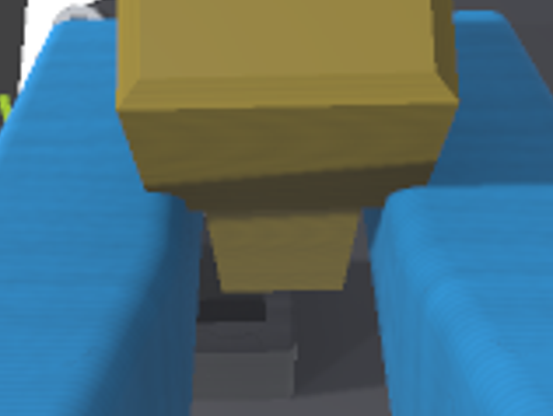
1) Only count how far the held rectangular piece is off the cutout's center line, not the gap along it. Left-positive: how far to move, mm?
6.7 mm
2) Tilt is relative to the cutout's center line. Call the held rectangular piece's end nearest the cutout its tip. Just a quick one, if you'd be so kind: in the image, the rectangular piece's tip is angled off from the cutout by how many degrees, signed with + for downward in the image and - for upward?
-4°
